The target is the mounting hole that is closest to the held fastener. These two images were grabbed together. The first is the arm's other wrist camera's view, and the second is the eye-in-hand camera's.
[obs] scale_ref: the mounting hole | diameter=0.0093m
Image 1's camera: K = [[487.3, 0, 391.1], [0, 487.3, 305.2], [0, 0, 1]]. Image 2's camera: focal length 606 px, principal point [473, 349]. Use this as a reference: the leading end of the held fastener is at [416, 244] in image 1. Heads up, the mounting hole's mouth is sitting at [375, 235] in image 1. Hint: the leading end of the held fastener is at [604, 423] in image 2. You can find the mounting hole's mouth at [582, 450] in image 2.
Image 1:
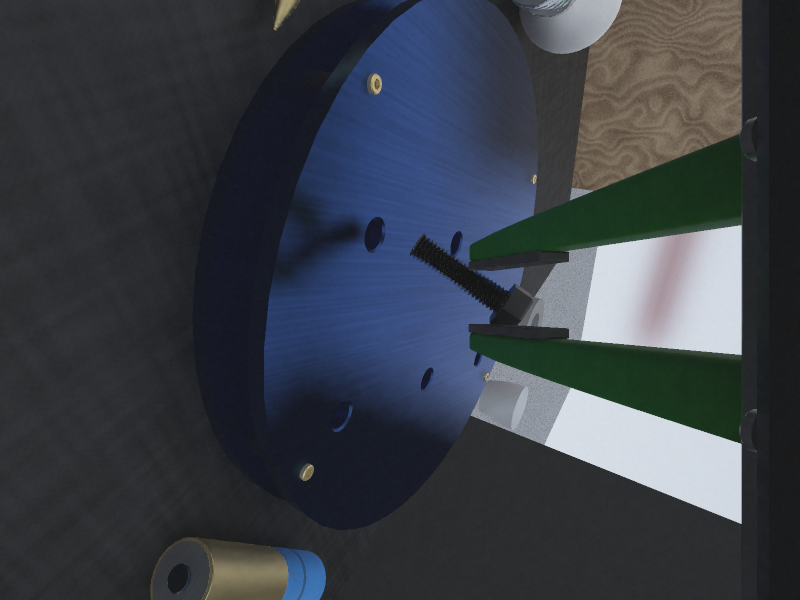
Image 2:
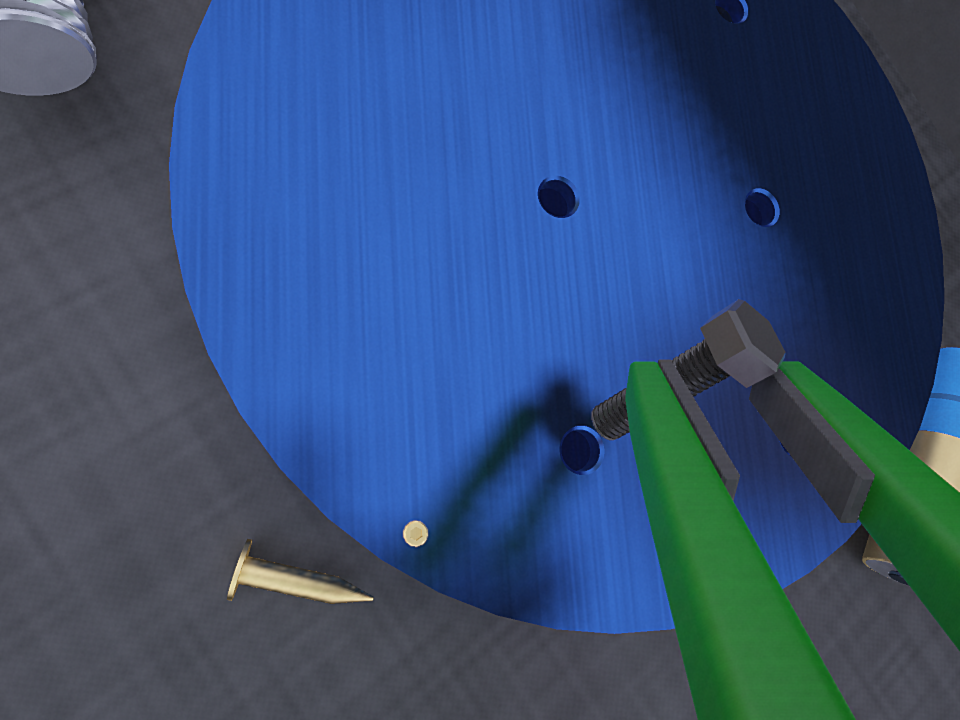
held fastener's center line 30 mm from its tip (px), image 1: [502, 302]
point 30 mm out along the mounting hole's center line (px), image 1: [468, 256]
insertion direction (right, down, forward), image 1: [-0.84, -0.26, 0.49]
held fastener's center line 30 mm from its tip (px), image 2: [728, 351]
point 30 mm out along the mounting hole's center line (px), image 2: [655, 446]
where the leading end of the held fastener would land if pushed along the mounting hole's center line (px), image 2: [580, 426]
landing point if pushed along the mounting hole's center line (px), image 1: [384, 236]
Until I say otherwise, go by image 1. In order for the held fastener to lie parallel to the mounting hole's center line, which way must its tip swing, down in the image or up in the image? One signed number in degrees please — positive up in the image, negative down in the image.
-21
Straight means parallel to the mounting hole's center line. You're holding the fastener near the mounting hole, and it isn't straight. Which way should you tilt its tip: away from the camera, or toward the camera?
away
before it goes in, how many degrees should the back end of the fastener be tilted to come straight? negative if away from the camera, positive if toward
+23°
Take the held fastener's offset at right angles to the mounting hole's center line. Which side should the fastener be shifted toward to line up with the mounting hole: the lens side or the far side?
the lens side
